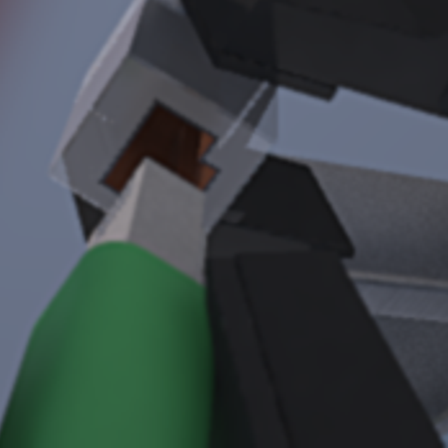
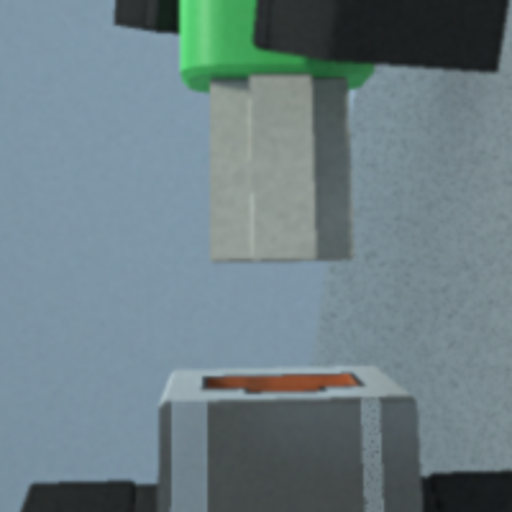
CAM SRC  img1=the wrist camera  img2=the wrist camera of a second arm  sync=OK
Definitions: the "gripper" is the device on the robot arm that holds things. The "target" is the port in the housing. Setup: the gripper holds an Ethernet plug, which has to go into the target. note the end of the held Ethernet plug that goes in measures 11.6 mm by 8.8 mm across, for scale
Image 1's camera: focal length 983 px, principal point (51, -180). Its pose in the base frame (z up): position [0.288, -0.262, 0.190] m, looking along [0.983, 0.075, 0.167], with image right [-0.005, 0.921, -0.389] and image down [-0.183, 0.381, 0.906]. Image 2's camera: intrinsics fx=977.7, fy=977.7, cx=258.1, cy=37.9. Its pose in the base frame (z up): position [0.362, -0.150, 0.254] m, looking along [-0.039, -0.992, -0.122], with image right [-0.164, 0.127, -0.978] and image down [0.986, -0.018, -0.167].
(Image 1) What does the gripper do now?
It's lined up and straight, so guide it straight in.
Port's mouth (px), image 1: (157, 160)
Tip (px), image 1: (146, 215)
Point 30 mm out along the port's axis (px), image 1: (110, 374)
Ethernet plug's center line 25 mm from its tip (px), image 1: (102, 421)
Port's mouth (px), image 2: (281, 381)
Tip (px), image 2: (280, 260)
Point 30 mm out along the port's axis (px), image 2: (273, 23)
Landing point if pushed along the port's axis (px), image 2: (282, 381)
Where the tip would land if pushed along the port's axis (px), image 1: (158, 160)
